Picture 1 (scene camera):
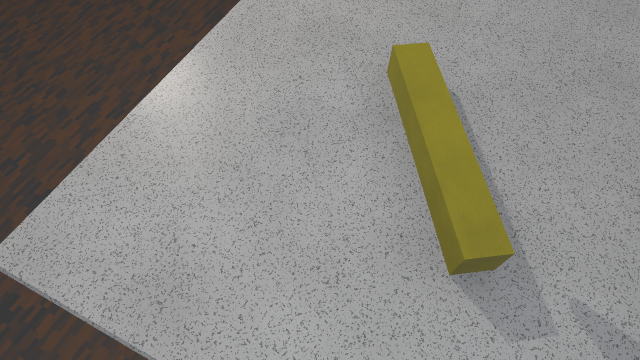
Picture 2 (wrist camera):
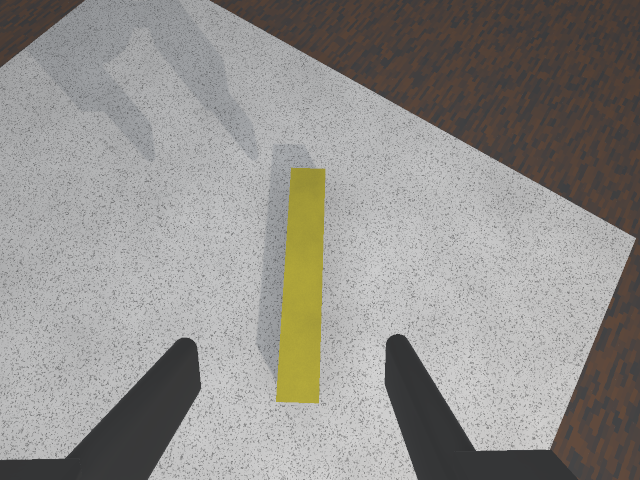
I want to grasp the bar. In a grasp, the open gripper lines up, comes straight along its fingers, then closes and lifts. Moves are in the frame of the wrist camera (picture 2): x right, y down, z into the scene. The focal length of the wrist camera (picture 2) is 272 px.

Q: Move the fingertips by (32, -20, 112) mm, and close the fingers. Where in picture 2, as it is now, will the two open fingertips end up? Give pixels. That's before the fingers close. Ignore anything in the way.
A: (304, 274) and (391, 273)

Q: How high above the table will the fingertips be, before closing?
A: 12 mm

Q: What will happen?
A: A finger hits the bar on the way in.
